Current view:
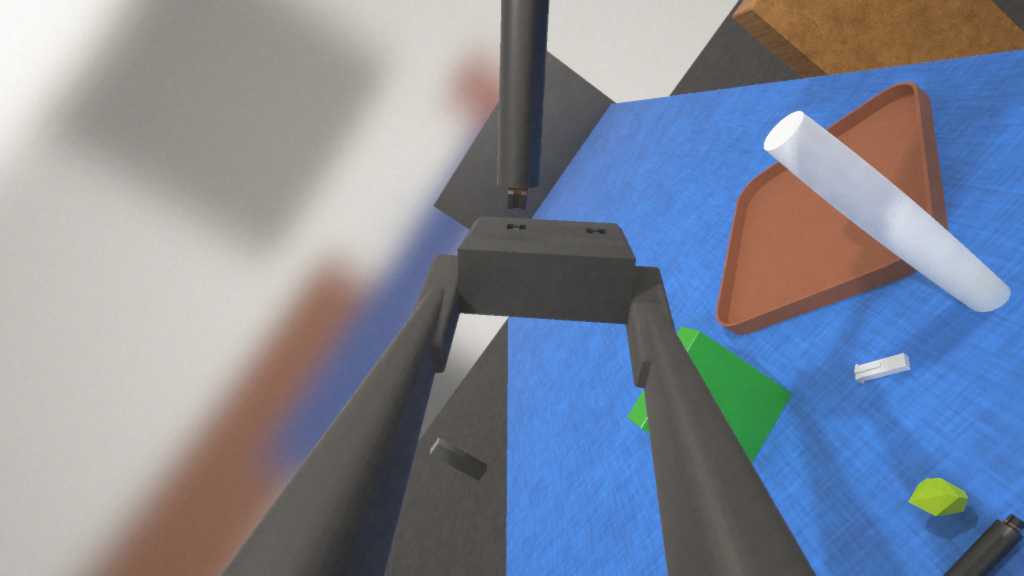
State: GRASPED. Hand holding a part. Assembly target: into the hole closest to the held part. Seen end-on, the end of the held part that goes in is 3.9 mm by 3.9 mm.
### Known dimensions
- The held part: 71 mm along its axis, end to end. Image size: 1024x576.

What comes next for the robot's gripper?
It's lined up and straight, so slide it straight in.
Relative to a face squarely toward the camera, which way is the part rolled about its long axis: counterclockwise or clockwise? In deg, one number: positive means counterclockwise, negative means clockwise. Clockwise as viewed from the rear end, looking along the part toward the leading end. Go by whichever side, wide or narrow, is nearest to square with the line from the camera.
-3.7
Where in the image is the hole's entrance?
[516, 226]
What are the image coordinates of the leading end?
[517, 207]
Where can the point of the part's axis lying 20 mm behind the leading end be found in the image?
[521, 109]
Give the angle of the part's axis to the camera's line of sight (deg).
77.5
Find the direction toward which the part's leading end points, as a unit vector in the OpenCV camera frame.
[-0.03, 0.93, 0.37]
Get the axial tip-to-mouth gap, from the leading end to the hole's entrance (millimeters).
4.3
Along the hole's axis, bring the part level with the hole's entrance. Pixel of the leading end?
[516, 226]
